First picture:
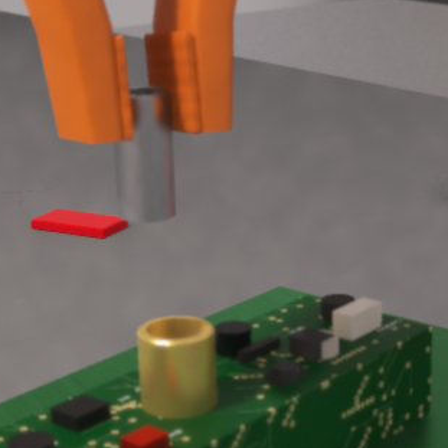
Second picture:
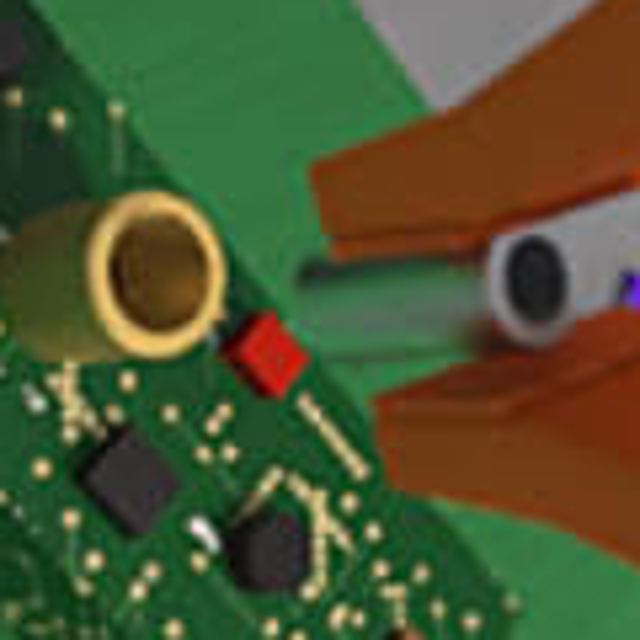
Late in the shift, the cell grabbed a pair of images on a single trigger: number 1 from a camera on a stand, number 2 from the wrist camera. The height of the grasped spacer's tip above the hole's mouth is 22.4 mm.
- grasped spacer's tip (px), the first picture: (147, 214)
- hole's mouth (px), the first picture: (175, 328)
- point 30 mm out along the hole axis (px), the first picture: (168, 169)
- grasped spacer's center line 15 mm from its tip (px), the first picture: (142, 130)
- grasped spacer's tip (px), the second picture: (342, 301)
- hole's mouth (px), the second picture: (160, 272)
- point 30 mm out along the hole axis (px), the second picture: (387, 241)
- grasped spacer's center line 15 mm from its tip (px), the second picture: (471, 287)
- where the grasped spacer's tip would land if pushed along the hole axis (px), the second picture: (176, 319)
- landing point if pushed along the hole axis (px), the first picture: (153, 332)
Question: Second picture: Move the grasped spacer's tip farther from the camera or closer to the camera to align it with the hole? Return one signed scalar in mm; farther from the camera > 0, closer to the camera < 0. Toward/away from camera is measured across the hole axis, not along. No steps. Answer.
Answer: -1.1
